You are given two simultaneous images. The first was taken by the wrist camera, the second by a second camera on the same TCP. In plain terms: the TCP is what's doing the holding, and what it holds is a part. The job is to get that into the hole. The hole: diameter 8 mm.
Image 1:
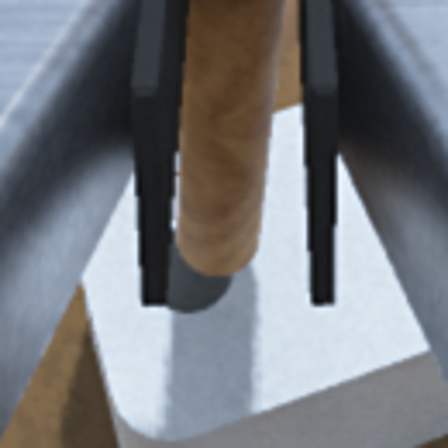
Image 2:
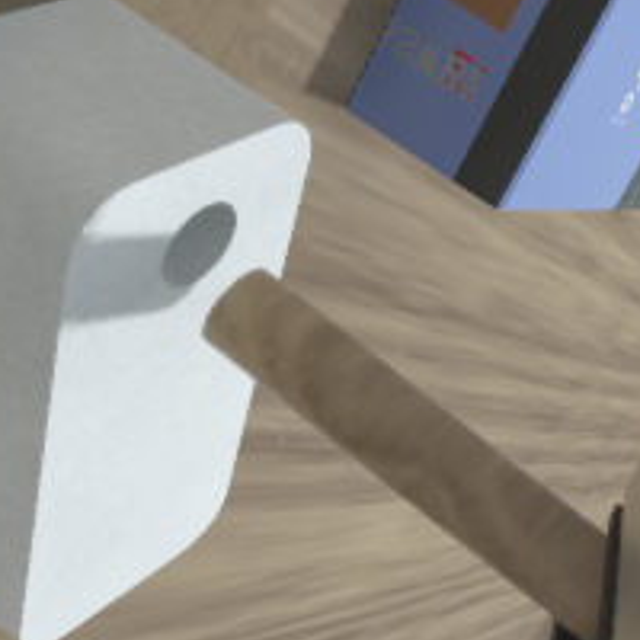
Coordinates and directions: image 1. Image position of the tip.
(218, 235)

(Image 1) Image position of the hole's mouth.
(189, 268)

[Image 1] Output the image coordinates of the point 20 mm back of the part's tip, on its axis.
(228, 101)

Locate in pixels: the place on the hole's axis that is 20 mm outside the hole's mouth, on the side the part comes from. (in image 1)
(177, 148)

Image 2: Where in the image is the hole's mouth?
(200, 245)

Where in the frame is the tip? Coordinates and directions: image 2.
(236, 305)

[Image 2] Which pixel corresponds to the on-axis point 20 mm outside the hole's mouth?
(400, 385)

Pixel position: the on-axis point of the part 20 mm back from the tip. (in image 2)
(432, 459)

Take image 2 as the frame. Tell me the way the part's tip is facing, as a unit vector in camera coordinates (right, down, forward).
[-0.79, -0.60, 0.12]

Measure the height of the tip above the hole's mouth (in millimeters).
4.7

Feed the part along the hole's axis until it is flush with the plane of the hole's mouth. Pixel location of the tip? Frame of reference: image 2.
(191, 274)

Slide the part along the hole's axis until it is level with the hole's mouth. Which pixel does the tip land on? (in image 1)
(220, 260)

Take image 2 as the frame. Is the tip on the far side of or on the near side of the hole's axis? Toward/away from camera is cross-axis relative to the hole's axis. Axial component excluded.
far side

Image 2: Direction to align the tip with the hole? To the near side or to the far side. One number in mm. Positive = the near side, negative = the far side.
1.7

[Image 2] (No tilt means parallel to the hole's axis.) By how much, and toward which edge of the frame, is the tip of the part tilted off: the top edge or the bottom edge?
2.9° toward the top edge

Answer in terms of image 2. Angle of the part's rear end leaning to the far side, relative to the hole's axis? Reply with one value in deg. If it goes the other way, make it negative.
3.7

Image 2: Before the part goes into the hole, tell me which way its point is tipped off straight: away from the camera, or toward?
Toward
